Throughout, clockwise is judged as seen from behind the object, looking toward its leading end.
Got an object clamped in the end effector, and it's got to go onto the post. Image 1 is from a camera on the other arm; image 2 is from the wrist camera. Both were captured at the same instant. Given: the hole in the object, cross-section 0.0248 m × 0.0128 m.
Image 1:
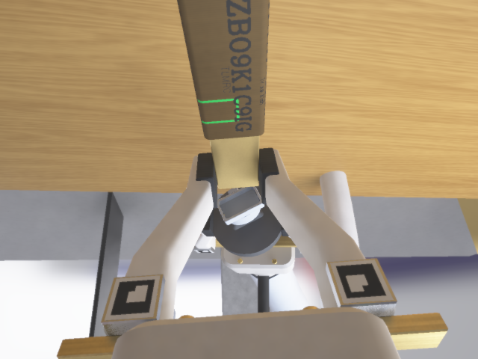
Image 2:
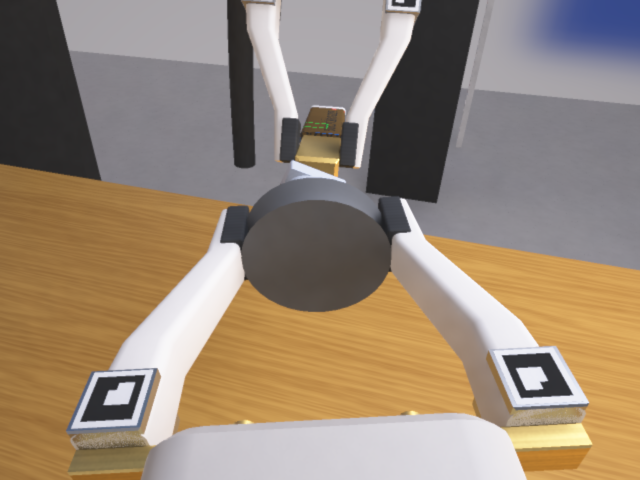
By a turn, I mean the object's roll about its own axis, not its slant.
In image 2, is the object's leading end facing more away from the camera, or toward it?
Away

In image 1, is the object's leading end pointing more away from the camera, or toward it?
Toward

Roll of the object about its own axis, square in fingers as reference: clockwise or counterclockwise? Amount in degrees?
Clockwise, 27.0°

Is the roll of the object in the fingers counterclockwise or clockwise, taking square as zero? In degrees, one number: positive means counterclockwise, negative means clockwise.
-27.0
